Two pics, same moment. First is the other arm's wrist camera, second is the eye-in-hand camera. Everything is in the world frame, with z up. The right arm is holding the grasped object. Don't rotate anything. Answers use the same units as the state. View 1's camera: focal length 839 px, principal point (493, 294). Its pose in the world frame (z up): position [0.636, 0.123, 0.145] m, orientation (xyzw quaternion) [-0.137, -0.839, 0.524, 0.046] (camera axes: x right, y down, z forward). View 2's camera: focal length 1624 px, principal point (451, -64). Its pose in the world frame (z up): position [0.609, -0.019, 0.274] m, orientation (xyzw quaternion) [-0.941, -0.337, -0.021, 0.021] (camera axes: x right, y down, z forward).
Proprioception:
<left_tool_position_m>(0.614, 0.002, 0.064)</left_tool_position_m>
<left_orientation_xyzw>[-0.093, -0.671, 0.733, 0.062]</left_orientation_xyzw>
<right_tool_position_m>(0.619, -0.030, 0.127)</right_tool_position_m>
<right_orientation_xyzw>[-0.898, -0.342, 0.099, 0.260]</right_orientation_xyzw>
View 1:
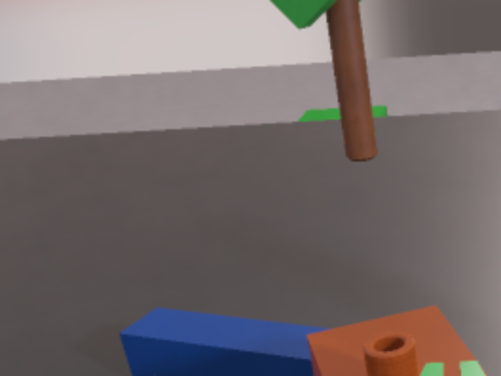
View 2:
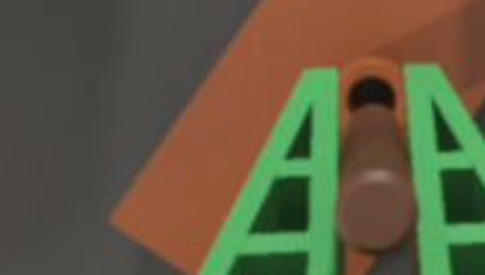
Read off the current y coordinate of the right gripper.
-0.030 m

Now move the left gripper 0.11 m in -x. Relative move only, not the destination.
(-0.110, 0.000, 0.000)

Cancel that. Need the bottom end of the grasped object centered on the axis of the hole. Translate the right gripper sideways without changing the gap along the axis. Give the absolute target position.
(0.619, -0.030, 0.127)

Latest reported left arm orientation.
[-0.093, -0.671, 0.733, 0.062]
